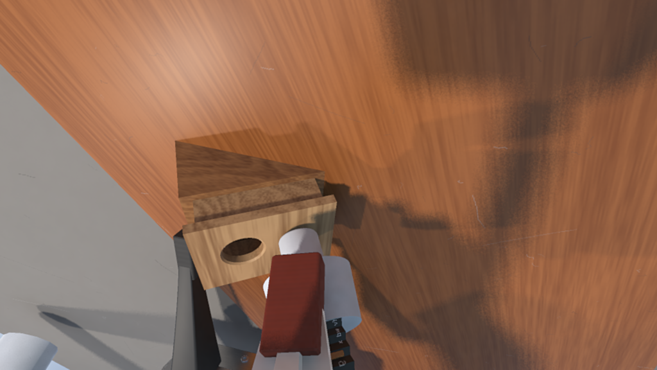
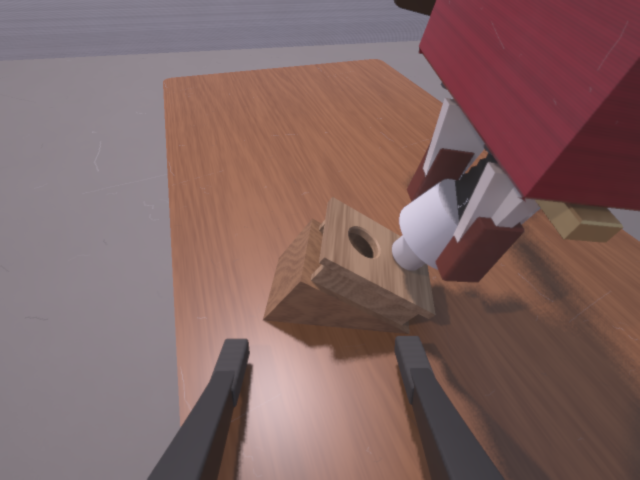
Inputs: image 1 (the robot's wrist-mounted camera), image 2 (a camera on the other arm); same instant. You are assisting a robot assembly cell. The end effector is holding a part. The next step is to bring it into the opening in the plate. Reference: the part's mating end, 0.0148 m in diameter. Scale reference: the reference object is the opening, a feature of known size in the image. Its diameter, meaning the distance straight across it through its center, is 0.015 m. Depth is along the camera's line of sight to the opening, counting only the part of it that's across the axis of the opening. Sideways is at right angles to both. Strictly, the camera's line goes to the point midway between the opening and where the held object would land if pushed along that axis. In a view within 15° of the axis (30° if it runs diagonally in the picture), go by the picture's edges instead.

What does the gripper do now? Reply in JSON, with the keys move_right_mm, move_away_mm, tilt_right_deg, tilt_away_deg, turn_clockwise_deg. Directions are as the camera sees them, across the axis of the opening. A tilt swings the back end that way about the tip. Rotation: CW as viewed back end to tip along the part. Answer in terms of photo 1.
{"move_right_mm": -20.2, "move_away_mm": 1.2, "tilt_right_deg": 3, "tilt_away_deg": -7, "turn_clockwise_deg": 0}
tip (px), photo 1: (298, 238)
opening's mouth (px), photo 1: (243, 251)
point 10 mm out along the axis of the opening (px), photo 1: (248, 275)
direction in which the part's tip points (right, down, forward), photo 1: [-0.28, -0.78, 0.56]
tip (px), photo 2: (405, 255)
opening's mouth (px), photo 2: (364, 242)
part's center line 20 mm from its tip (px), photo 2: (438, 230)
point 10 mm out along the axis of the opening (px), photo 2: (380, 226)
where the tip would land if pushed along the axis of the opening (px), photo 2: (402, 258)
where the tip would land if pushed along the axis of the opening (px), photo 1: (296, 234)
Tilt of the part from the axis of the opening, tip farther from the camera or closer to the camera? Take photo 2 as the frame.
farther
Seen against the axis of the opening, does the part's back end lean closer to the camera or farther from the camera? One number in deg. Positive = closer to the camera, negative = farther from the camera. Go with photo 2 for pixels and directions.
7
